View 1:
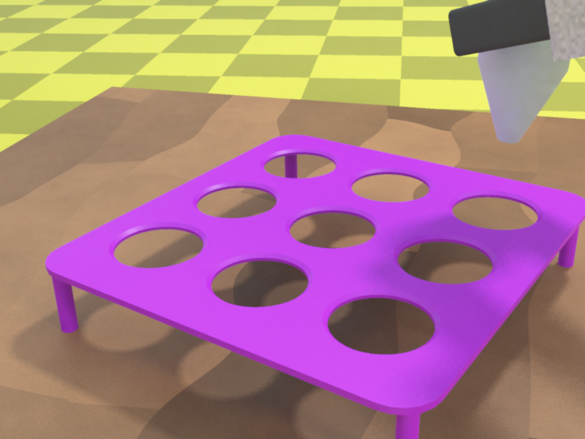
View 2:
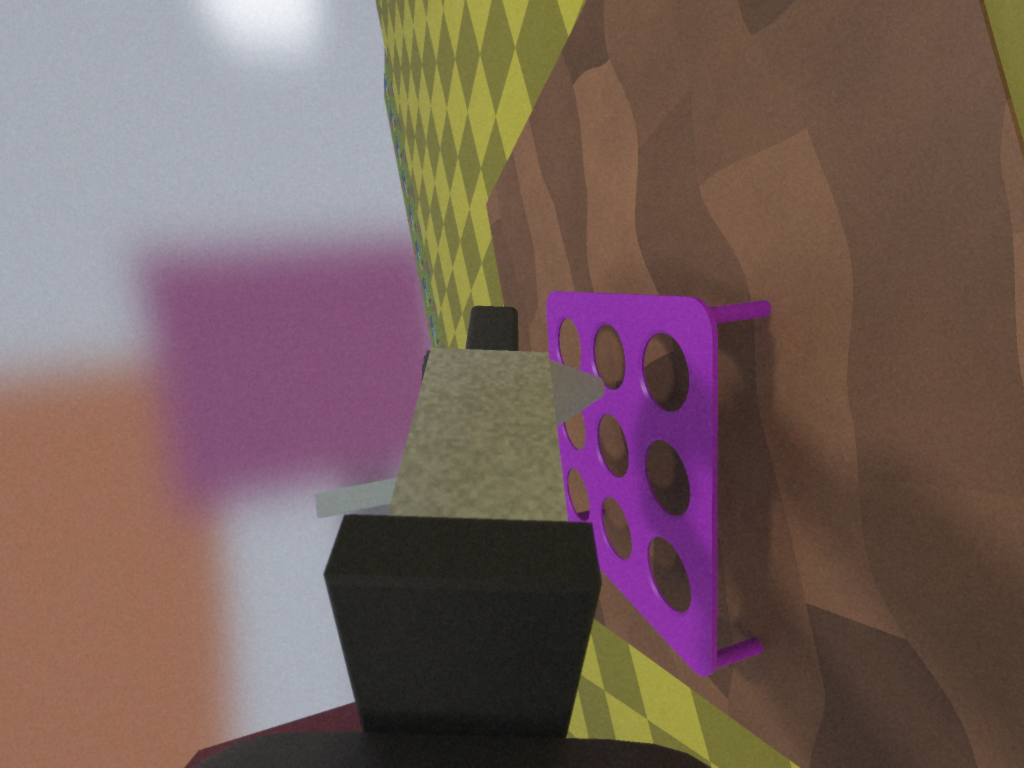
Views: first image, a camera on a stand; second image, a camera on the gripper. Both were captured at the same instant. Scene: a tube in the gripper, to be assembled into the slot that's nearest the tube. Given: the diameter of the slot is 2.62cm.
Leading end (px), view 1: (508, 139)
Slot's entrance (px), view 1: (494, 209)
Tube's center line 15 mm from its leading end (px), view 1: (517, 90)
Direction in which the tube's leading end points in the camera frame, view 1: [-0.06, 0.90, 0.43]
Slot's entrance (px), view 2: (661, 373)
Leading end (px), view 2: (599, 387)
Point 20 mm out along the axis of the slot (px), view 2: (606, 381)
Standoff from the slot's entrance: 23.7 mm
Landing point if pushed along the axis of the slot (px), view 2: (665, 376)
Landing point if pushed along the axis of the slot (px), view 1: (500, 211)

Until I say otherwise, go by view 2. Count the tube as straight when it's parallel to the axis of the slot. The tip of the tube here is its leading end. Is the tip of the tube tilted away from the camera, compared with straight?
Yes

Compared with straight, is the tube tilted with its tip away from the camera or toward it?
It's tilted with its tip away from the camera.

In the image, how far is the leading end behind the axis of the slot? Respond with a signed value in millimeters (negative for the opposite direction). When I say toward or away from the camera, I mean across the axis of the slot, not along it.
-1.8

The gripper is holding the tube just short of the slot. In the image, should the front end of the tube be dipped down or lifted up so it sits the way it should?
up

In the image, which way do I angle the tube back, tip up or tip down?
Tip up

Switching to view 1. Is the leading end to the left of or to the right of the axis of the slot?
Right

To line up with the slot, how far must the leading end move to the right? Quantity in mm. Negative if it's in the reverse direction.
-1.7
